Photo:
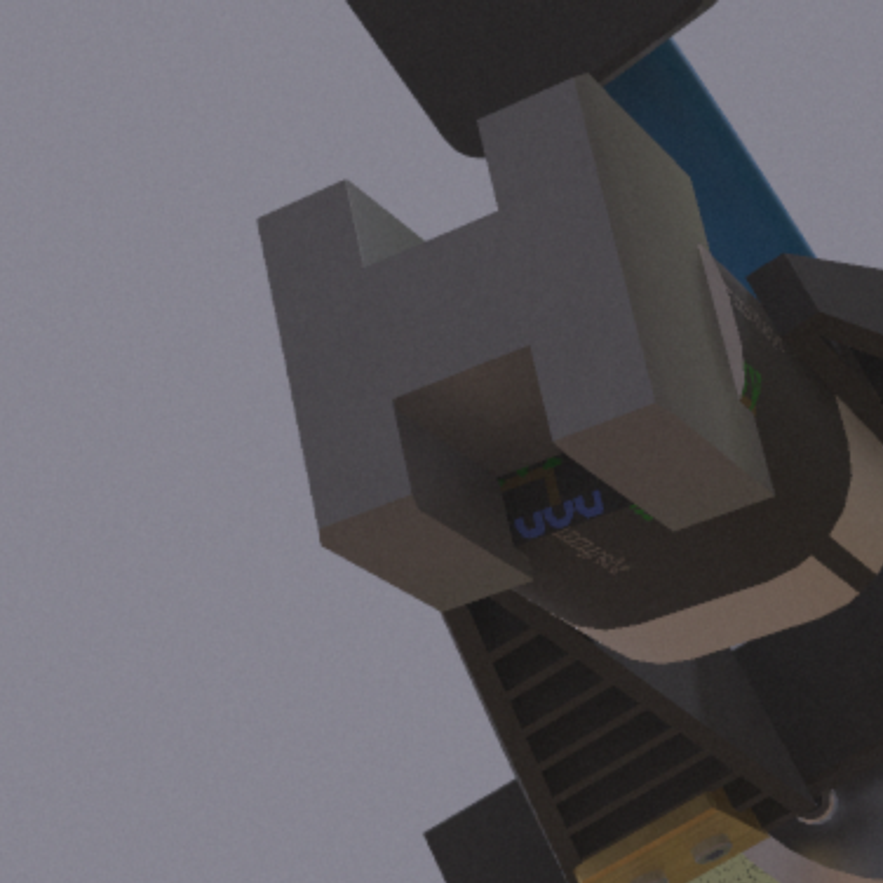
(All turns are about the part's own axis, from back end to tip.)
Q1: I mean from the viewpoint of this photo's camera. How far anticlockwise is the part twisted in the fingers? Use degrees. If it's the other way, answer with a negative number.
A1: -14
